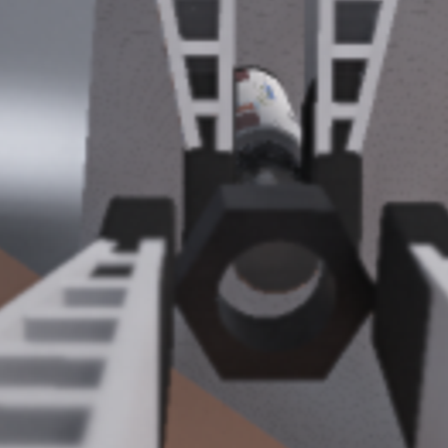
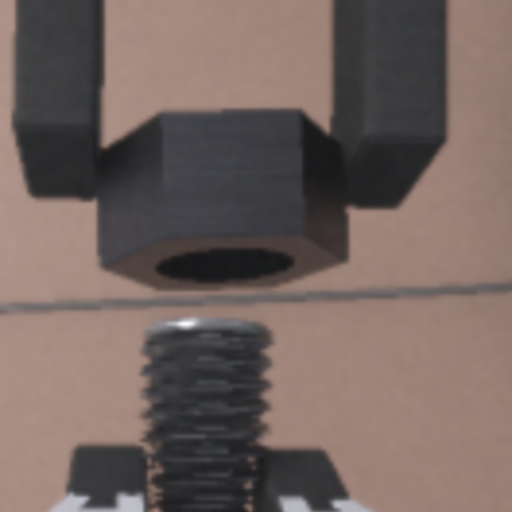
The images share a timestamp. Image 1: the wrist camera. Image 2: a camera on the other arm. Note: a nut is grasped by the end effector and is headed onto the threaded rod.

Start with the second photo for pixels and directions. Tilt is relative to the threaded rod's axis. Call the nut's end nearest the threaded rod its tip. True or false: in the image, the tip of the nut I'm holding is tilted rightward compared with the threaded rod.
True

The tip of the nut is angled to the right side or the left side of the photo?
It is angled to the right side.

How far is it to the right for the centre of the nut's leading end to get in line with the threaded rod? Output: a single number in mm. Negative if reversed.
-1.5

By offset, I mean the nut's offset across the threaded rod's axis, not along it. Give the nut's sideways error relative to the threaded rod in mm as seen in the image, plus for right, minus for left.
+1.5 mm
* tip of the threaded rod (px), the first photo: (277,250)
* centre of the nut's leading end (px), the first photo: (267,266)
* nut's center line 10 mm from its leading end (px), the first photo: (276,297)
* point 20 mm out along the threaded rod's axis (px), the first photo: (288,309)
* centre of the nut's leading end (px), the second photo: (224,266)
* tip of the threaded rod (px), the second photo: (207,329)
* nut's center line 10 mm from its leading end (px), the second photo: (220,153)
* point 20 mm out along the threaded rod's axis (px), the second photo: (211,102)
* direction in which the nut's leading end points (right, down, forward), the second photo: [0.04, 1.00, -0.02]
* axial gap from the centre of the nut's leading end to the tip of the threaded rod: 5.7 mm
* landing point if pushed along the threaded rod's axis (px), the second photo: (223,330)
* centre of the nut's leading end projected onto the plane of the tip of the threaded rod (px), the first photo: (264,251)

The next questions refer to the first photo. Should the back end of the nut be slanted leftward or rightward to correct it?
It should be slanted leftward.

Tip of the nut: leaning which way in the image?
Left
